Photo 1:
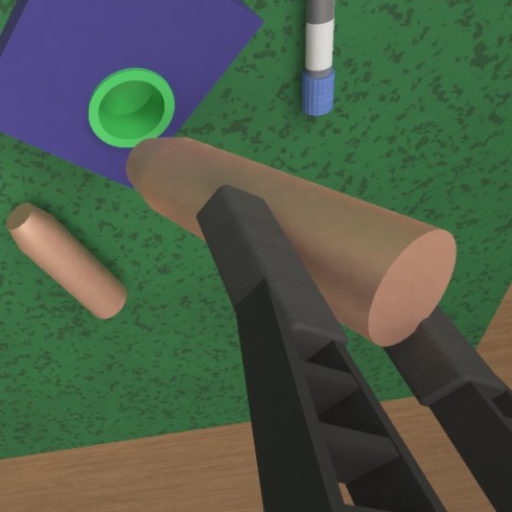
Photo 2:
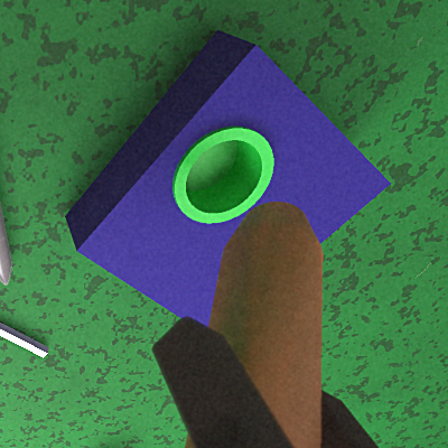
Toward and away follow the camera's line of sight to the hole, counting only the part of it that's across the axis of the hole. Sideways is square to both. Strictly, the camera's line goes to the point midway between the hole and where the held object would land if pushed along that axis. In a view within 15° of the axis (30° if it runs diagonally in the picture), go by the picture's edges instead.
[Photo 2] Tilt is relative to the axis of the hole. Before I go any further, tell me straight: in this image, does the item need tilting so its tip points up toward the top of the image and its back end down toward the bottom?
No
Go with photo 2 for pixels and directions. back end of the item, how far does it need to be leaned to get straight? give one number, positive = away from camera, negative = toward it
+12°
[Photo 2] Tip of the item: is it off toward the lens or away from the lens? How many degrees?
Away from the lens, 12°
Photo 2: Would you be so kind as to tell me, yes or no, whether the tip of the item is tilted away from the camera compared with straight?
Yes
